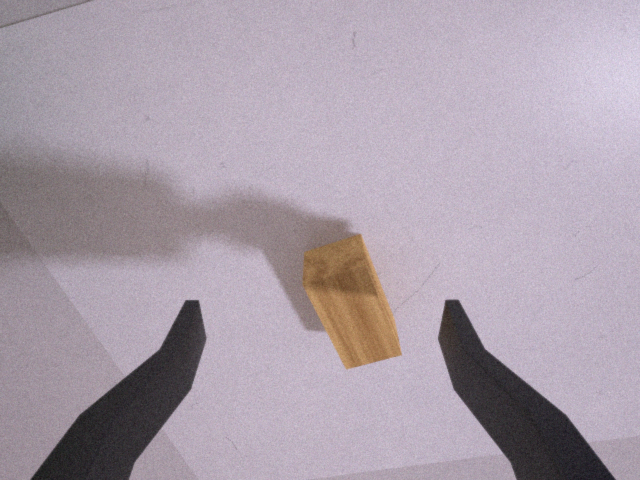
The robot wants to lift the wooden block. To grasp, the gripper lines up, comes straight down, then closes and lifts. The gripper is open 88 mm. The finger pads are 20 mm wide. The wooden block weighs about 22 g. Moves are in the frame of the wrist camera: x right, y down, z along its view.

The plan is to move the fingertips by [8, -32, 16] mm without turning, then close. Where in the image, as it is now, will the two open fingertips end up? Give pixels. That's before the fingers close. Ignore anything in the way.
[233, 233] and [450, 233]

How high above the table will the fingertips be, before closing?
16 mm

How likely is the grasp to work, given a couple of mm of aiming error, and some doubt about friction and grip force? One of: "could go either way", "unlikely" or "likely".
unlikely
